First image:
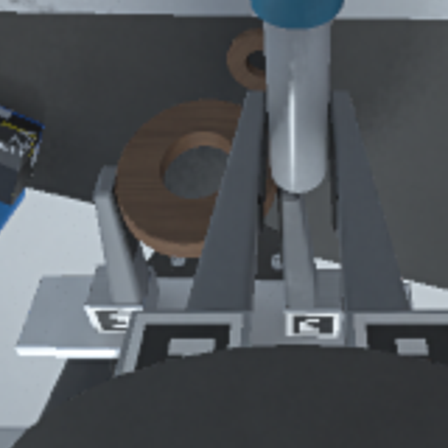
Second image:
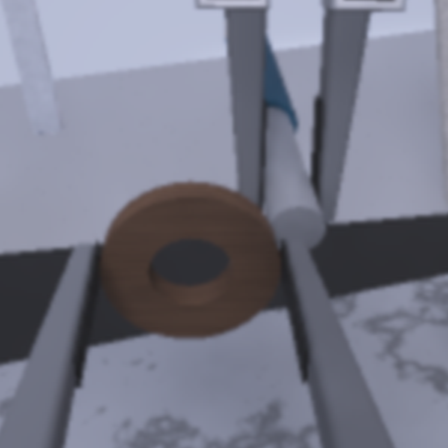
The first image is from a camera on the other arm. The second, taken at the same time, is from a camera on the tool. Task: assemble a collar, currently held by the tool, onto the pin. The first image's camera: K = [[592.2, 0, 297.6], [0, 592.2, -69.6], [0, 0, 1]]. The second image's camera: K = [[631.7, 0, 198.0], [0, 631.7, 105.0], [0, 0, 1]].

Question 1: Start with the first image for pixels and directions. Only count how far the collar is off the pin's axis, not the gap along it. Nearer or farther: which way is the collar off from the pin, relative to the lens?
Farther
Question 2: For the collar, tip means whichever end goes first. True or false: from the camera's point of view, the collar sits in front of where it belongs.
False
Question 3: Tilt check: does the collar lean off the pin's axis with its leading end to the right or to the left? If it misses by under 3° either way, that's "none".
none
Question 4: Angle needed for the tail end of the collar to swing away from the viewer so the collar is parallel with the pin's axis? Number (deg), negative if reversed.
0
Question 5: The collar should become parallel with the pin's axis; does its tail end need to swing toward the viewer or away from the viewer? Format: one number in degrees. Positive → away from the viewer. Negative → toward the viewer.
0
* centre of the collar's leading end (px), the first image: [197, 163]
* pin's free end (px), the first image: [298, 167]
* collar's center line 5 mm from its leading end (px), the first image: [200, 175]
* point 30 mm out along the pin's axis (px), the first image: [298, 235]
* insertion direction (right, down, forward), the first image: [0.00, -0.83, -0.56]
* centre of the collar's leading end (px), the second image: [190, 254]
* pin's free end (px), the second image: [297, 230]
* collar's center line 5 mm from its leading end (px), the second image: [190, 269]
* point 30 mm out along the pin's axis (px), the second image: [322, 327]
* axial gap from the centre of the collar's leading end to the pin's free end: 4.0 mm
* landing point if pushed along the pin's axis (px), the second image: [190, 243]
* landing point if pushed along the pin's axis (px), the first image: [196, 153]
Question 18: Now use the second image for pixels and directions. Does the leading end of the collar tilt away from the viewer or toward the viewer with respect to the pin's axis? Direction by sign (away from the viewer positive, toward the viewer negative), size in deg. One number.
-1
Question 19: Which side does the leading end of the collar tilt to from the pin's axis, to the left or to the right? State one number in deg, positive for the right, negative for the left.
0
